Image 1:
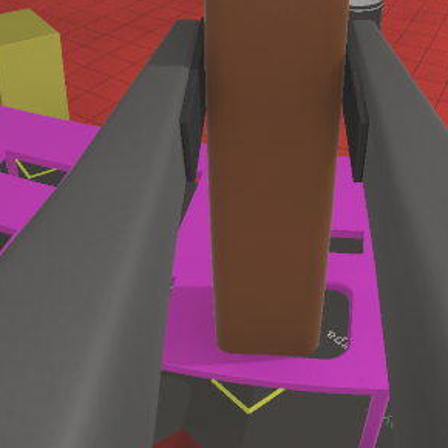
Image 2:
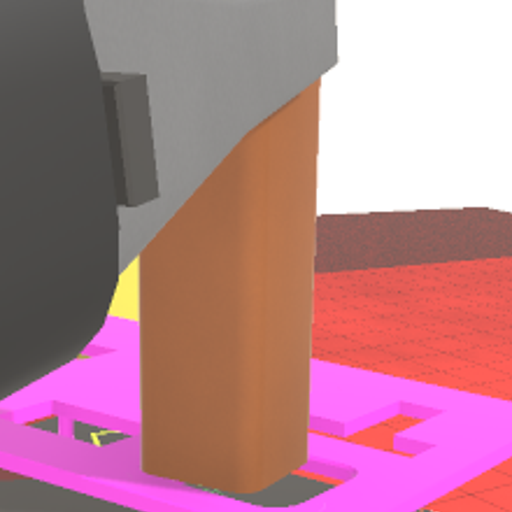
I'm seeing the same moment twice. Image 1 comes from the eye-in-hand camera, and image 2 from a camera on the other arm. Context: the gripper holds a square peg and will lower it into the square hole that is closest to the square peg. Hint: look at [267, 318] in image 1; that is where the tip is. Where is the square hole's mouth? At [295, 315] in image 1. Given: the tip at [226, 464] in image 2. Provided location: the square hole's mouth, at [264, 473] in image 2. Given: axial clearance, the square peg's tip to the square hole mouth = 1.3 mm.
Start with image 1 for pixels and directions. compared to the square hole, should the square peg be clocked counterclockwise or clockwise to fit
clockwise
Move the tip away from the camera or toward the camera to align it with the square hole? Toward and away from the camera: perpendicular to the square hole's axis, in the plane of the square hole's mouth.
Away
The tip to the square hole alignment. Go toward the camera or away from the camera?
Away
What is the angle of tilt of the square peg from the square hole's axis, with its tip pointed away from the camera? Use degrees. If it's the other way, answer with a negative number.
0.0
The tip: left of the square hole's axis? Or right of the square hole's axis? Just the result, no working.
Left
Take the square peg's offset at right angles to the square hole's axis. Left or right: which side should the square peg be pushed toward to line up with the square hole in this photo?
right
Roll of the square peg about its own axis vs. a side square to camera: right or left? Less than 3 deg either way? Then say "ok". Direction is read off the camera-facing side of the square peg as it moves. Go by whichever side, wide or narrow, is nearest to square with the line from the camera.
ok
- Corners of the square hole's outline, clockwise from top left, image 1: [251, 274], [351, 283], [346, 359], [232, 347]
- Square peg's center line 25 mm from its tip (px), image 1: [269, 264]
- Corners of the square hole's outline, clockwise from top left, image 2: [159, 476], [251, 440], [365, 470], [280, 511]
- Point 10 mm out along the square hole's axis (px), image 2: [265, 430]
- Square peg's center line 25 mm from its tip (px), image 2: [227, 354]
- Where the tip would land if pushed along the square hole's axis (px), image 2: [226, 469]
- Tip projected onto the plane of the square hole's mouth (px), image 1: [267, 320]
